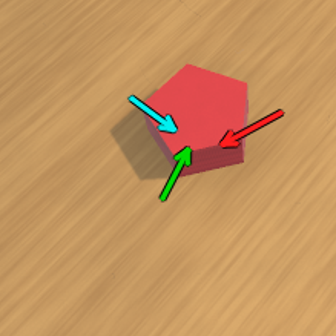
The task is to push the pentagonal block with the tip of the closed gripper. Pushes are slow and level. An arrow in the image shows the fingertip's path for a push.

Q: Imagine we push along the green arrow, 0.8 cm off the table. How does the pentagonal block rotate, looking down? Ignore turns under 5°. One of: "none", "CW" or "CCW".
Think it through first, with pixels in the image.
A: The push goes from (162, 198) to (187, 149).
In the image, it goes mostly up.
The center of mass is at (200, 120). Projected to the push's height, it's at (201, 125).
The push's line passes through the center of mass.
Pushing up, through the center of mass, slides it with almost no turn.
Answer: none
